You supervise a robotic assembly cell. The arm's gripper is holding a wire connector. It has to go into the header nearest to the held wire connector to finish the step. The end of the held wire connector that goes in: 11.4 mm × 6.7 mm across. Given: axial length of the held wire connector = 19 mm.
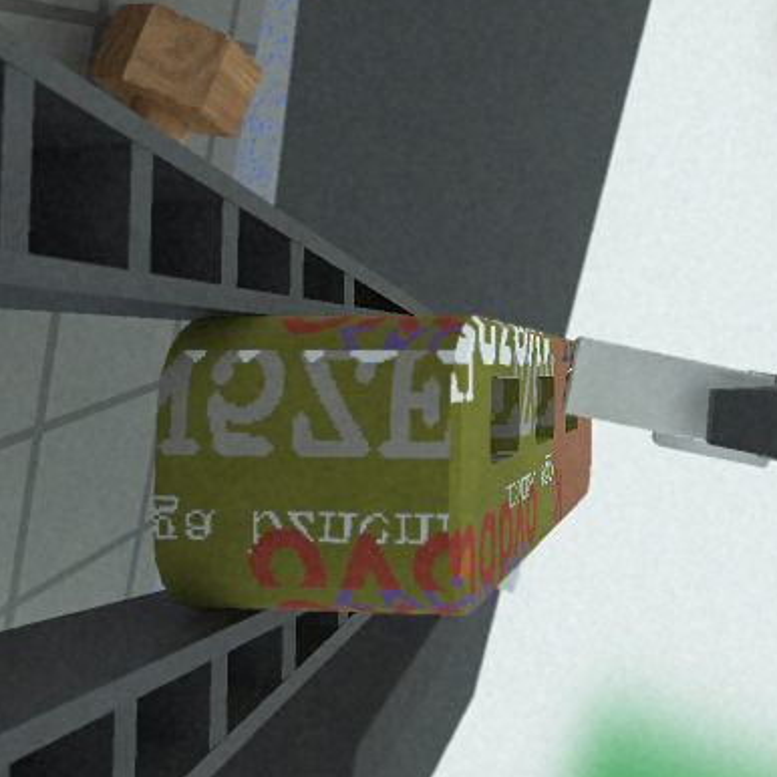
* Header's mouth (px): (505, 417)
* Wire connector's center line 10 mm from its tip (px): (676, 394)
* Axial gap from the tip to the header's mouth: 5.3 mm
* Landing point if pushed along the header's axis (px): (511, 371)
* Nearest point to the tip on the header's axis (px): (565, 418)
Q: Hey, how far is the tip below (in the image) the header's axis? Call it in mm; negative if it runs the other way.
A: -4.1
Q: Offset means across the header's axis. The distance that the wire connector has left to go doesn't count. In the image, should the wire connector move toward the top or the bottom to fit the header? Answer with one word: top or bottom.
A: bottom
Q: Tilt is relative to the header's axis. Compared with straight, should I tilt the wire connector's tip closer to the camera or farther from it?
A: Farther from the camera.
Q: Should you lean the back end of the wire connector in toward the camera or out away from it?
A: toward
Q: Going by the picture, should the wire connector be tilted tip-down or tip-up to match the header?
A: tip-down
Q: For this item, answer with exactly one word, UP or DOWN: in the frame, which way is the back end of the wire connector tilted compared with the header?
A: DOWN
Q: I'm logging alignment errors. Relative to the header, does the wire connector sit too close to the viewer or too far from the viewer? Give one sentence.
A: It sits too far from the viewer.
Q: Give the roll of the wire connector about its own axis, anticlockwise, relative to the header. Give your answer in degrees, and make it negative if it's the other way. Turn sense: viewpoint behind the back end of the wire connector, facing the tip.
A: +1
